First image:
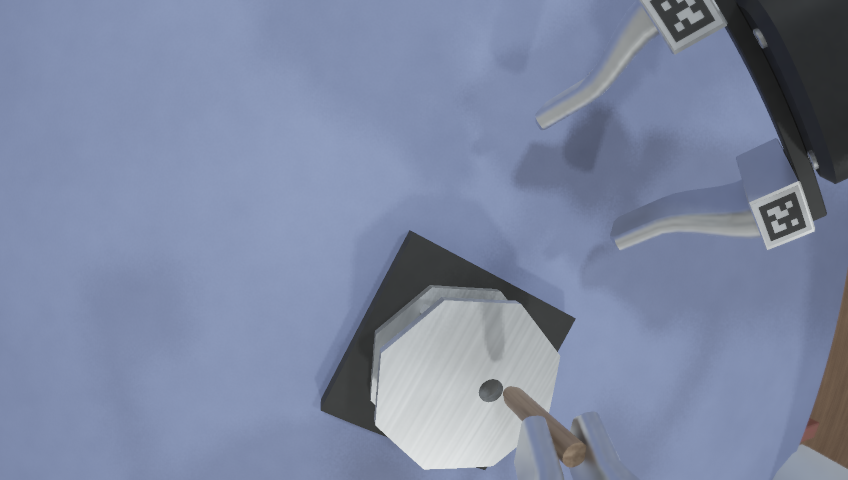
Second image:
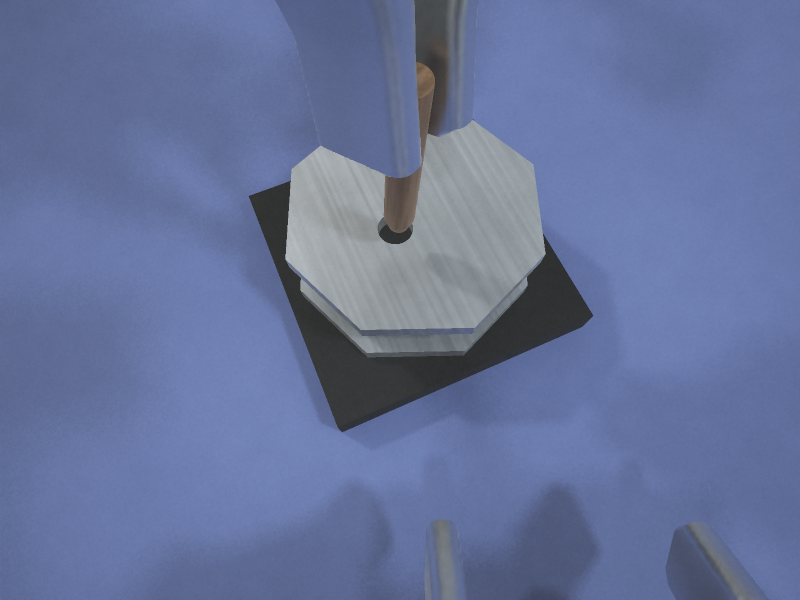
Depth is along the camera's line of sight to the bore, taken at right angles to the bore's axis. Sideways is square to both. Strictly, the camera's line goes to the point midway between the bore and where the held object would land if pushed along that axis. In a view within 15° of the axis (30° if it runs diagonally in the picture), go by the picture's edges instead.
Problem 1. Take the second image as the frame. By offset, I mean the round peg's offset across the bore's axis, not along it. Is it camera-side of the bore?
Yes.
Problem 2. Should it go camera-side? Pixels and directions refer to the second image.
No.
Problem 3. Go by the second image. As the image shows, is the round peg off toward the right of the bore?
Yes
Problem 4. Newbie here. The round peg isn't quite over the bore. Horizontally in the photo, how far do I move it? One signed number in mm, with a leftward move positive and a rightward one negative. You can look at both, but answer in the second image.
+0.7 mm
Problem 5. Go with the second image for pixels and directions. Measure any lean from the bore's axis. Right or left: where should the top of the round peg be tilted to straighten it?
left
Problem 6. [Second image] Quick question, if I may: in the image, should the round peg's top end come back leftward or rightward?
It should come back 3° leftward.
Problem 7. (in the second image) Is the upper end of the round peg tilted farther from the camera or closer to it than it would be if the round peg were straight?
closer
